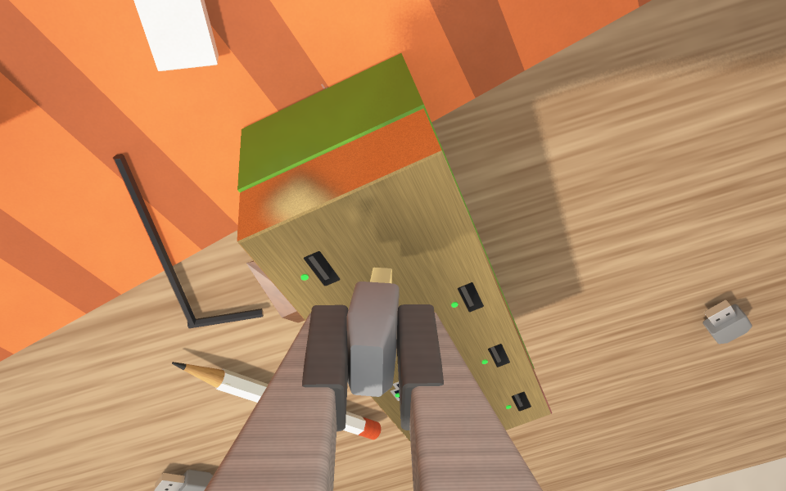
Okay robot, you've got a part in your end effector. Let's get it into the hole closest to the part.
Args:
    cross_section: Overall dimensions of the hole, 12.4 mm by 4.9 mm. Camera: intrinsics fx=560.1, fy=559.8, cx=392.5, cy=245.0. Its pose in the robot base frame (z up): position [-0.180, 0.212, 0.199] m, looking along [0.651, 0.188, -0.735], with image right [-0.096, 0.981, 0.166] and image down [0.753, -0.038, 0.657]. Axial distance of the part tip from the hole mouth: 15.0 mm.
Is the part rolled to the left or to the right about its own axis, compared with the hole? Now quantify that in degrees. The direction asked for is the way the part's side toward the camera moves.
24.7 degrees right

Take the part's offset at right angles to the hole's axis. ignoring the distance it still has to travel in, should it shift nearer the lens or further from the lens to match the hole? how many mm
further from the lens, 4.7 mm

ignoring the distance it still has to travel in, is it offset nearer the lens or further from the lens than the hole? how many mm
nearer the lens, 4.7 mm

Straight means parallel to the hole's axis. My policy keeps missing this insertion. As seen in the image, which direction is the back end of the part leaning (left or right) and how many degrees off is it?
Left, 13.0 degrees

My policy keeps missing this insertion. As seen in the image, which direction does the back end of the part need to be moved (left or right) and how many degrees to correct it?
Right, 13.0 degrees

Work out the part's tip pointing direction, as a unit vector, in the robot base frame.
[0.23, 0.26, -0.94]

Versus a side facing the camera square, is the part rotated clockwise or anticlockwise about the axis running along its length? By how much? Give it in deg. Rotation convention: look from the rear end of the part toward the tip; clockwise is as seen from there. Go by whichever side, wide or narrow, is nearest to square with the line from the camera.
8.0 degrees anticlockwise

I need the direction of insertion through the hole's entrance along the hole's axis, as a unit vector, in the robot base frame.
[0.00, 0.00, -1.00]

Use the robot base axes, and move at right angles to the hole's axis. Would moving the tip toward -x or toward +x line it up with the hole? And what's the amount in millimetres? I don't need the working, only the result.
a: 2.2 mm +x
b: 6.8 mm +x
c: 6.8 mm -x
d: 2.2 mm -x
b

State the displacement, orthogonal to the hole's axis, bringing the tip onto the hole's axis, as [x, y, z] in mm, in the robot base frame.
[6.8, -13.1, 0.0]

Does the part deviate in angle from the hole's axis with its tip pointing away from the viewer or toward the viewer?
away

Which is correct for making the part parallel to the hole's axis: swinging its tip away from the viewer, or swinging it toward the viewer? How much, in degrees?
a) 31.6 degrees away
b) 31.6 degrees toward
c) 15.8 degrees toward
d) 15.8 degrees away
c

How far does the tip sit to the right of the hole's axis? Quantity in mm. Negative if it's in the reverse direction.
14.0

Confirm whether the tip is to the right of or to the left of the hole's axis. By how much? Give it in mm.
14.0 mm right
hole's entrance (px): (322, 269)
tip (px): (382, 289)
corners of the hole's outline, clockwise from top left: (302, 257), (319, 250), (340, 279), (324, 286)
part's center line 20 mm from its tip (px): (372, 339)
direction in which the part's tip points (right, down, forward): [0.08, -0.46, 0.89]
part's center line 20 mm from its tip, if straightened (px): (396, 355)
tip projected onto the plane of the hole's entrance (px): (373, 247)
